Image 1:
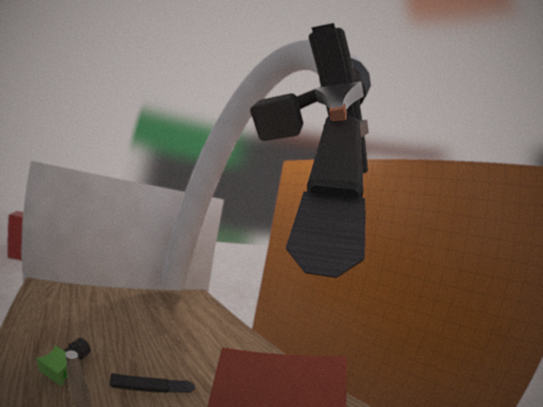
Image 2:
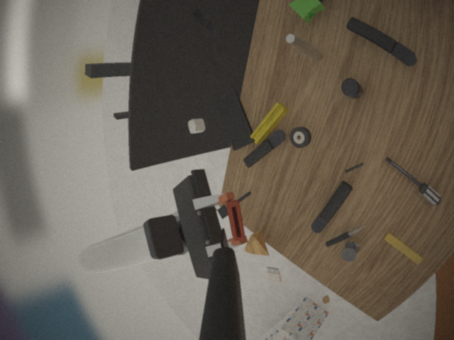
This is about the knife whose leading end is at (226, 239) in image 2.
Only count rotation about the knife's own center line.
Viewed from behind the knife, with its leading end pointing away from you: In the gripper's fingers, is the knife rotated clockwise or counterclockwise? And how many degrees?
Counterclockwise, 12°
